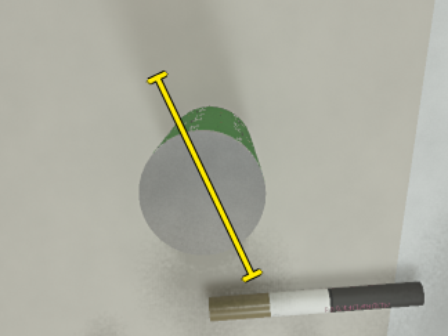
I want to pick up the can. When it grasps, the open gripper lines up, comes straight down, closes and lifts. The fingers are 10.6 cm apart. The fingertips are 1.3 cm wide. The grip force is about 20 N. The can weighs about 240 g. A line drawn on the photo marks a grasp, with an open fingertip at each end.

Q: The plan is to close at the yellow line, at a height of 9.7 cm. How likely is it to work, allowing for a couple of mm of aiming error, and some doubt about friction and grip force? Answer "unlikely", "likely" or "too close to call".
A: likely
